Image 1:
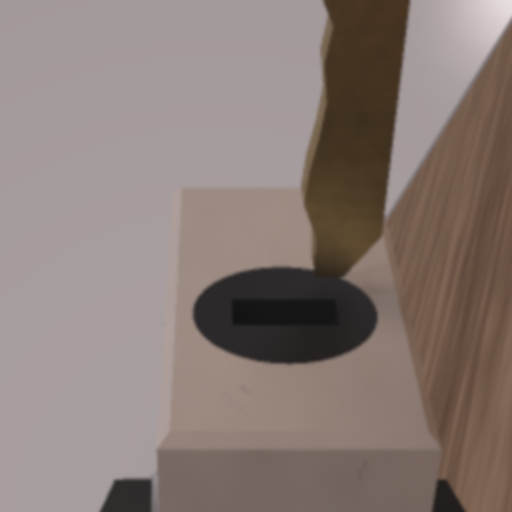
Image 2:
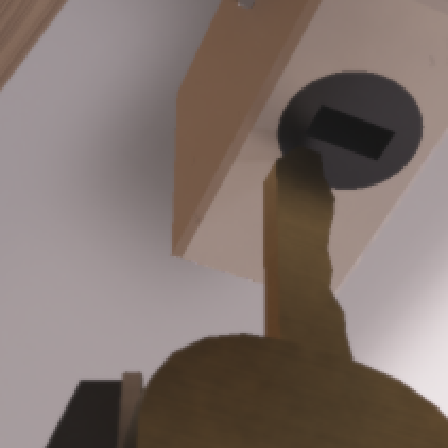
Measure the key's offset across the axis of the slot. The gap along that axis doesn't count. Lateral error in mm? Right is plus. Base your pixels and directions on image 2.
-4.2 mm
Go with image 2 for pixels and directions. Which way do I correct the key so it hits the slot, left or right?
right
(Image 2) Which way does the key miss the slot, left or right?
left
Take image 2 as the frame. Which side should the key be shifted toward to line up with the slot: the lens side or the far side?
the lens side
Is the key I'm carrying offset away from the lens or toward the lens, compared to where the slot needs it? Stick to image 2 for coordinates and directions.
It's offset away from the lens.
